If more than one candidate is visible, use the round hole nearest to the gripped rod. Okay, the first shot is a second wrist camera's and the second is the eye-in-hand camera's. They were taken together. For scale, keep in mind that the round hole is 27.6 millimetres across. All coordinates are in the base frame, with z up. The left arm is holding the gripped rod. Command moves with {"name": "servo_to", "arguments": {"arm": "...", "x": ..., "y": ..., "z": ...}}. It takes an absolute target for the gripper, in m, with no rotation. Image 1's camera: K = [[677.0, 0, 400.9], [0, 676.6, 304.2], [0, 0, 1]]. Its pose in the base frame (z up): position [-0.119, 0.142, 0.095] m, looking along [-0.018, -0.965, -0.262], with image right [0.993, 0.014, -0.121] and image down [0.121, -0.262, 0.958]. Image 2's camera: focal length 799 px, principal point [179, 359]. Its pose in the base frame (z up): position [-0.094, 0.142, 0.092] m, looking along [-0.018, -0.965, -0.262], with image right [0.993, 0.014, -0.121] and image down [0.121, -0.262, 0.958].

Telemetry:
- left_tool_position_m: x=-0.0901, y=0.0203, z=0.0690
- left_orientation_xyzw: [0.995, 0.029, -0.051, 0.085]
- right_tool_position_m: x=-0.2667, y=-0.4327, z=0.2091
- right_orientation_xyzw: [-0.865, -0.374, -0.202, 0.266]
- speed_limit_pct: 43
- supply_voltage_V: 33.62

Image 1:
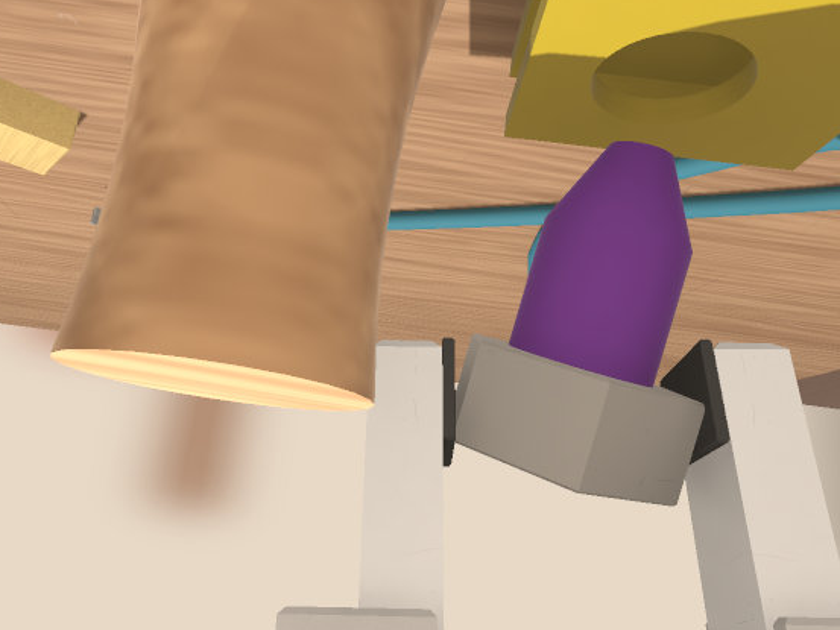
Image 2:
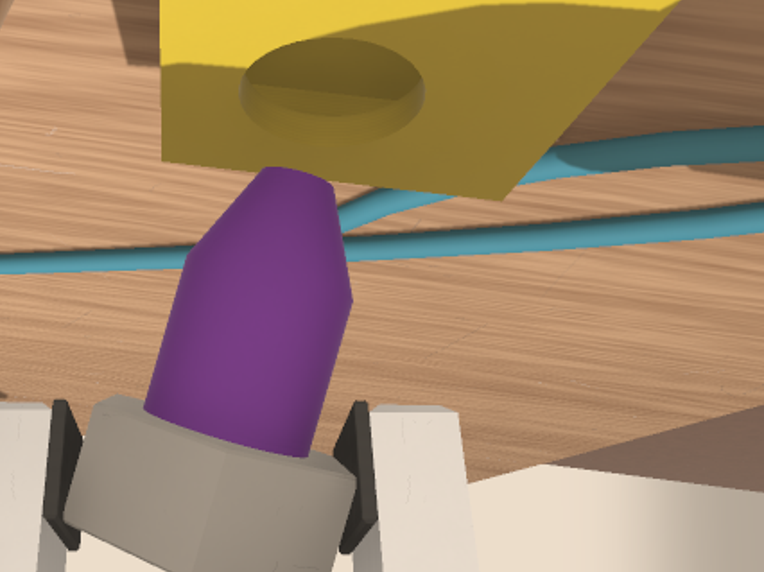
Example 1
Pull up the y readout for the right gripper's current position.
-0.4327 m
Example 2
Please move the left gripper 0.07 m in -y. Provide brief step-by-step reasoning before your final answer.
Now at x=-0.0901, y=0.0203, z=0.0690
Move by x=0.0000, y=-0.0700, z=0.0000
x: -0.0901 + 0.0000 = -0.0901
y: 0.0203 - 0.0700 = -0.0497
z: 0.0690 + 0.0000 = 0.0690
Answer: {"name": "servo_to", "arguments": {"arm": "left", "x": -0.0901, "y": -0.0497, "z": 0.0690}}
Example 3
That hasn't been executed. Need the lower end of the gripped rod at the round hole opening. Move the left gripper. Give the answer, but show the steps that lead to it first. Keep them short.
Now at x=-0.0901, y=0.0203, z=0.0690
Move by x=0.0032, y=0.0049, z=-0.0114
x: -0.0901 + 0.0032 = -0.0869
y: 0.0203 + 0.0049 = 0.0252
z: 0.0690 - 0.0114 = 0.0576
Answer: {"name": "servo_to", "arguments": {"arm": "left", "x": -0.0869, "y": 0.0252, "z": 0.0576}}
